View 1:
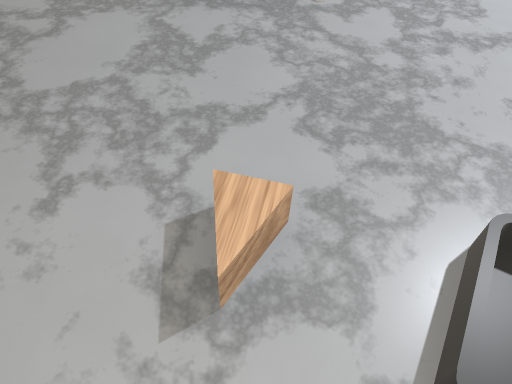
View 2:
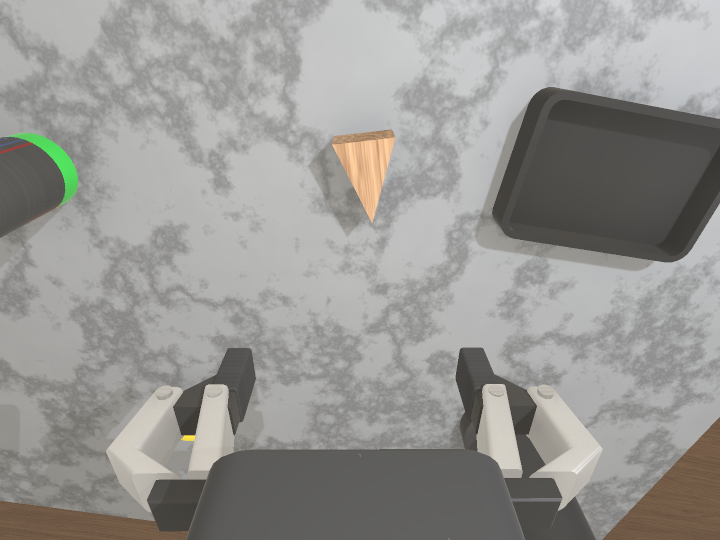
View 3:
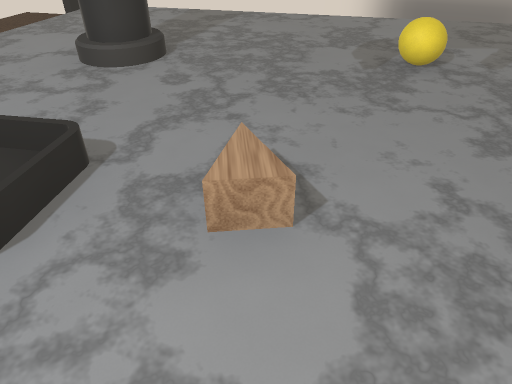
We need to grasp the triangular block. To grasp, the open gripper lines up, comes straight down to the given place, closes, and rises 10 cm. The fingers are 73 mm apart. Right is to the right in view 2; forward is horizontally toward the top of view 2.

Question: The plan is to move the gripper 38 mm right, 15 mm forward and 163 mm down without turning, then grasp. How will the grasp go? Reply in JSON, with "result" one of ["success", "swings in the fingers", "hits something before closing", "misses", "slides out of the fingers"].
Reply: {"result": "hits something before closing"}

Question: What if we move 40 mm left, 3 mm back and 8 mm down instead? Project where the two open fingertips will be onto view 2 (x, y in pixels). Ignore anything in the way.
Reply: [153, 356] and [345, 356]

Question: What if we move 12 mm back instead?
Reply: [258, 389] and [453, 388]

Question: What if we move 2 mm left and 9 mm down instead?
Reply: [254, 347] and [447, 347]

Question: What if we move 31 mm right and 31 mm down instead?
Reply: [341, 313] and [512, 313]
